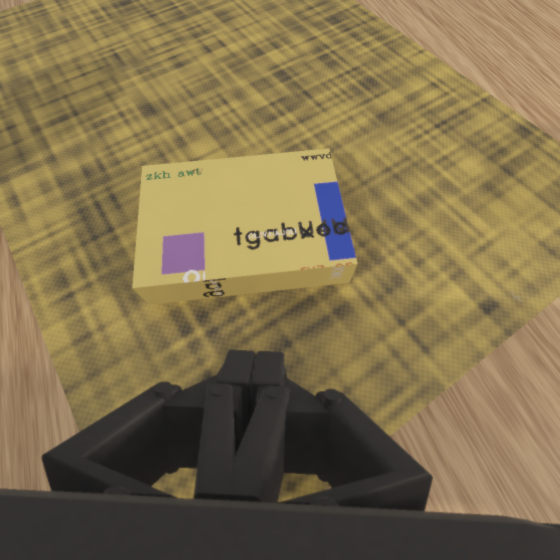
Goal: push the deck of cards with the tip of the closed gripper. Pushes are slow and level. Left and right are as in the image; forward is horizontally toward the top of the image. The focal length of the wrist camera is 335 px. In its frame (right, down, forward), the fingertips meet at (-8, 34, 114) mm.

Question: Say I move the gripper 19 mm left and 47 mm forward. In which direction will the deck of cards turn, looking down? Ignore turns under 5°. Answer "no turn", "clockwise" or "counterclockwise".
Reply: clockwise

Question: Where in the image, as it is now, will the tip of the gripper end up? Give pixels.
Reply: (211, 260)

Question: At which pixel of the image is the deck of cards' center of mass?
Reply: (243, 222)
